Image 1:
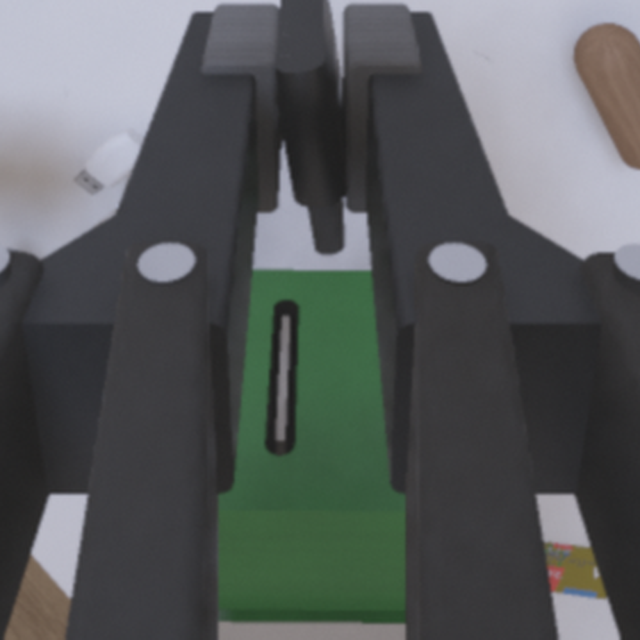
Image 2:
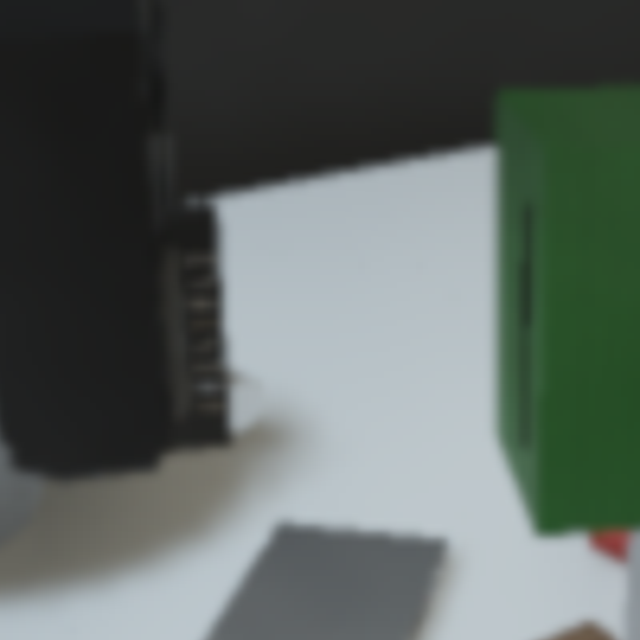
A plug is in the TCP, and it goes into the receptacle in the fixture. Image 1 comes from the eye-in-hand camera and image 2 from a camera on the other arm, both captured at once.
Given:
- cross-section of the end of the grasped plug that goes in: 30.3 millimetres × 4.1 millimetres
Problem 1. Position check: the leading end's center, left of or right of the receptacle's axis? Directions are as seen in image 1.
Right
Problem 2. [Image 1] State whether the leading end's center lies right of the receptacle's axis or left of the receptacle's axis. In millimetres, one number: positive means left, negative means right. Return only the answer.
-6.8
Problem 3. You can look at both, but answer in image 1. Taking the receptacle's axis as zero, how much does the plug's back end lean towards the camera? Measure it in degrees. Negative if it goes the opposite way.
0
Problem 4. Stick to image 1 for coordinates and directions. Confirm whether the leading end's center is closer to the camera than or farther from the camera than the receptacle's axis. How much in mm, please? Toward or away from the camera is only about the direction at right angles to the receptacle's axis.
0.0 mm
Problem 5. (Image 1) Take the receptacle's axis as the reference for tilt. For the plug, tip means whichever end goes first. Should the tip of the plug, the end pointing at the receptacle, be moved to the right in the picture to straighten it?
No
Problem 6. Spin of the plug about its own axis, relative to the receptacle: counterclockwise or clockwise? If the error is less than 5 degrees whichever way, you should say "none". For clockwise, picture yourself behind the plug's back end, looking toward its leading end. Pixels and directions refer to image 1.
none
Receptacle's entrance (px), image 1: [283, 369]
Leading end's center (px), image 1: [328, 184]
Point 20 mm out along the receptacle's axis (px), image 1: [281, 267]
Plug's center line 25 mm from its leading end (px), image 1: [303, 28]
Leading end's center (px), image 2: [223, 327]
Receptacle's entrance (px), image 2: [525, 329]
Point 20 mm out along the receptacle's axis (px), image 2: [352, 339]
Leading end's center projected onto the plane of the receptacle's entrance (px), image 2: [515, 310]
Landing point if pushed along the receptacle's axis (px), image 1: [326, 369]
